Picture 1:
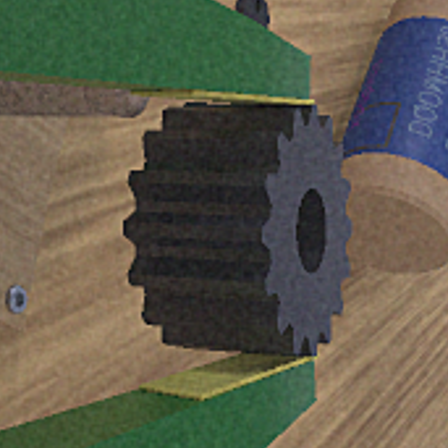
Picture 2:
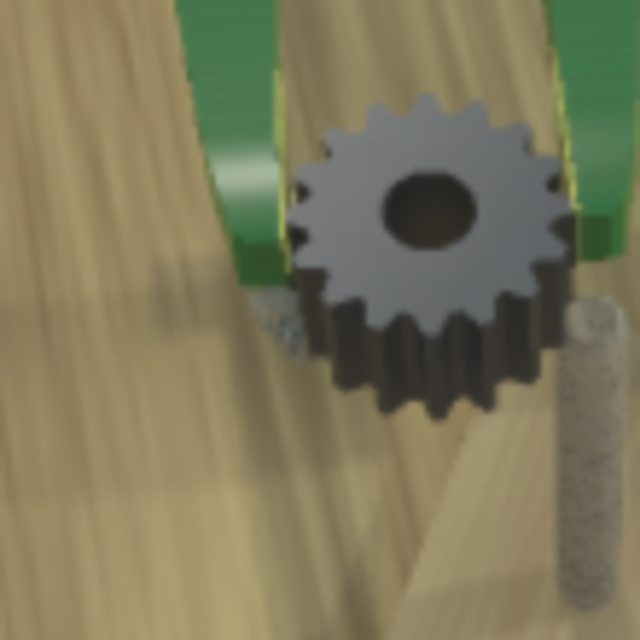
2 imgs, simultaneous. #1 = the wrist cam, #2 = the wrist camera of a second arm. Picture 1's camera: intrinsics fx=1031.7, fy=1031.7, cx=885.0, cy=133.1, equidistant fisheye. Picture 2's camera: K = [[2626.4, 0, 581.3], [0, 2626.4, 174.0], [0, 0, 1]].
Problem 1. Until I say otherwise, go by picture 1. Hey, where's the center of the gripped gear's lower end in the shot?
[183, 225]
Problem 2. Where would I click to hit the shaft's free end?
[139, 84]
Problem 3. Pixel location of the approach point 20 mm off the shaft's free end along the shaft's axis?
[251, 83]
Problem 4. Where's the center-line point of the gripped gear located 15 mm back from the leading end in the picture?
[273, 229]
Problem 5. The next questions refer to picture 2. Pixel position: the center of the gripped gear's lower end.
[435, 302]
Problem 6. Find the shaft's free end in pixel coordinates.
[590, 319]
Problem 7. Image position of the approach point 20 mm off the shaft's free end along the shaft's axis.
[591, 226]
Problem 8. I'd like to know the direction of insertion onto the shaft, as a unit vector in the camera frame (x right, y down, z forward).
[0.00, 0.62, 0.79]
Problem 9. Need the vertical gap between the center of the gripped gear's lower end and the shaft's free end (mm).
7.9 mm
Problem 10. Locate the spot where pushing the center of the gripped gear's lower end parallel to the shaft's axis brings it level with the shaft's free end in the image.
[437, 337]
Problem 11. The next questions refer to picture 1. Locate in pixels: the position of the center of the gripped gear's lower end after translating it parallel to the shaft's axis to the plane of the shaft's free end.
[141, 223]
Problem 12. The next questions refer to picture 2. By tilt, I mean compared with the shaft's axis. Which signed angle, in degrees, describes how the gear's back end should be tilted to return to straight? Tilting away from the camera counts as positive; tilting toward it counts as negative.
+4°
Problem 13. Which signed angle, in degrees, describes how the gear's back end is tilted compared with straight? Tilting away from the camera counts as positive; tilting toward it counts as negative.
-4°
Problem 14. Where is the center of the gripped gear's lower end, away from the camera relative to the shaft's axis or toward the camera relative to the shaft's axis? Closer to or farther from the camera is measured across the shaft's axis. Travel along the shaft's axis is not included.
Toward
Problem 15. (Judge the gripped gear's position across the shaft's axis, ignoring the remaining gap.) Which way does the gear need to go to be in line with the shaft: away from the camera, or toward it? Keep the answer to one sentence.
It needs to go away from the camera.
